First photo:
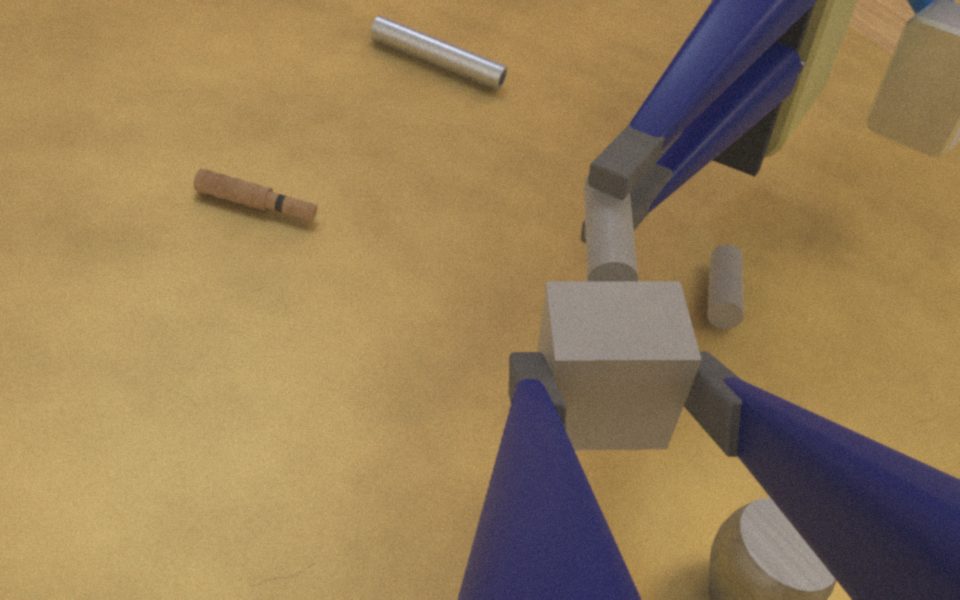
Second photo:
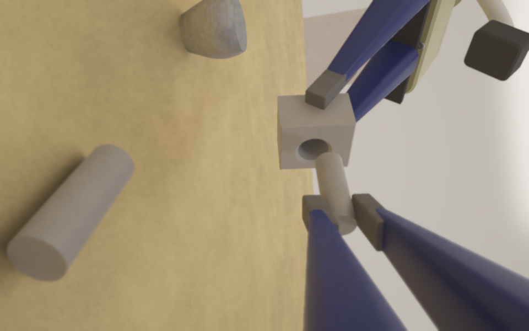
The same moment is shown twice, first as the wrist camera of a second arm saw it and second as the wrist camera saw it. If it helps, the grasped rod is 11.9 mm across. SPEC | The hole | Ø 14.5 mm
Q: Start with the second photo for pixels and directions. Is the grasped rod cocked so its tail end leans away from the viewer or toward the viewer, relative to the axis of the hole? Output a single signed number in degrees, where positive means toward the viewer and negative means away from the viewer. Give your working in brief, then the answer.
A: If it were straight, the grasped rod would be seen about 49° from end-on
It's seen about 43° from end-on
Its tail end leans 49 - 43 = 6° toward the viewer, so its tip points away from the viewer
Answer: +6
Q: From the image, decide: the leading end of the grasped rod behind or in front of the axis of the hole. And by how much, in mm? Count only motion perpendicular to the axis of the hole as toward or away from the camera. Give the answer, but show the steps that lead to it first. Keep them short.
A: The second photo: tip at x=328, y=162, hole at x=313, y=151
The first photo: tip at x=612, y=280, hole at x=591, y=332
Let g be the gap along the axis, d the offset away from the second photo's camera, and s the offset to the right in the second photo
s ≈ 5.6 mm
In the second photo it looks 5.7 mm out along the axis: 0.73 g + 0.68 d - 0.01 s = 5.7
In the first photo it looks 6.8 mm across the axis (right is positive): -0.91 d + 0.42 s = 6.8
Solving: g = 12.4 mm, d = -4.9 mm
Answer: 4.9 mm in front
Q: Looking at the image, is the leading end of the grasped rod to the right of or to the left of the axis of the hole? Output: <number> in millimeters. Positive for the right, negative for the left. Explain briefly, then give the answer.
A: Tip at x=328, y=162, hole at x=313, y=151
Gap along the axis ≈ 12.3 mm
Pushed straight in, it lands at x=324, y=142
Its miss has a component of 12.3 px to the right
Scale that way ≈ 2.19 px/mm
Offset = 12.3 / 2.19 = 5.6 mm
Answer: +5.6
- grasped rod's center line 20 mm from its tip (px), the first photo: x=608, y=223
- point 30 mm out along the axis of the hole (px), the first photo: x=577, y=242
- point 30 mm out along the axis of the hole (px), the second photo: x=322, y=203
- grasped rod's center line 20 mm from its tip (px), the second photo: x=335, y=195
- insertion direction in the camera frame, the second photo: [-0.04, -0.74, 0.67]
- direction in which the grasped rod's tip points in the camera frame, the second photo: [-0.02, -0.67, 0.74]
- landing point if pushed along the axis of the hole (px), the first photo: x=620, y=319
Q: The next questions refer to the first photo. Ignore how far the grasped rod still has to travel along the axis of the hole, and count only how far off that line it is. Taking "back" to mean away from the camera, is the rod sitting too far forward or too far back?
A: too far forward
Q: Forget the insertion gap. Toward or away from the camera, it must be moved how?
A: Away from the camera
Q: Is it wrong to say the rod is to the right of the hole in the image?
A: No
